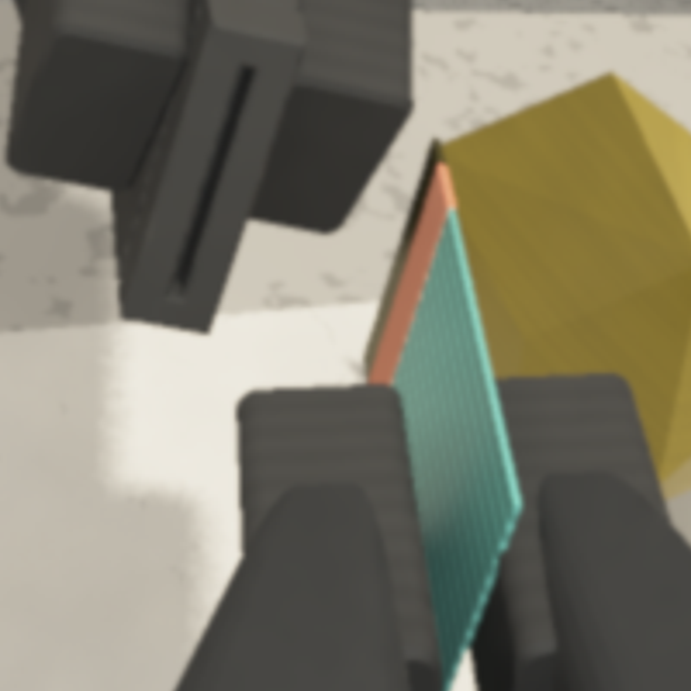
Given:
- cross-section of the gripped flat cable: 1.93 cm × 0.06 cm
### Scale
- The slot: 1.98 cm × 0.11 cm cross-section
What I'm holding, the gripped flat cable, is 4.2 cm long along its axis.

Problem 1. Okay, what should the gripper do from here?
Swing the gripped flat cable's back end 3° to the right, pivoting on its tip. Twist it 3° clockwise, as seen from its back end. Move the gripped flat cable 12.4 mm to the left and 7.6 mm nearer to the camera. Then push it straight in.

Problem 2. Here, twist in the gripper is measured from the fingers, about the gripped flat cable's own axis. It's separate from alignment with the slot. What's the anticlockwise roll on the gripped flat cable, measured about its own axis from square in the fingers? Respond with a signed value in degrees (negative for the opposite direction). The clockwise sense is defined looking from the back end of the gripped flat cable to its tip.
-15

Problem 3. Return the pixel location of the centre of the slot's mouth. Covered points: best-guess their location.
(211, 187)

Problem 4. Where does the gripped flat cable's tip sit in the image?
(400, 250)

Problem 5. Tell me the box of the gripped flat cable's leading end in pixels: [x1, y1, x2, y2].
[363, 140, 439, 355]

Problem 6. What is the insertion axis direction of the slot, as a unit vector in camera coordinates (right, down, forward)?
[-0.11, -0.53, 0.84]

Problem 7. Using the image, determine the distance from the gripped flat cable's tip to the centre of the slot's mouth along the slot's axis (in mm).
2.2

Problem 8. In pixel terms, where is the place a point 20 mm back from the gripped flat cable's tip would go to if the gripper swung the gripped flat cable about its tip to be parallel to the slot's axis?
(447, 411)

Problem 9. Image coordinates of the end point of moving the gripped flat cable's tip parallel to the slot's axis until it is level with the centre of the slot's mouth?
(395, 235)

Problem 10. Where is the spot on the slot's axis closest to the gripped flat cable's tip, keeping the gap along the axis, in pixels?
(213, 202)
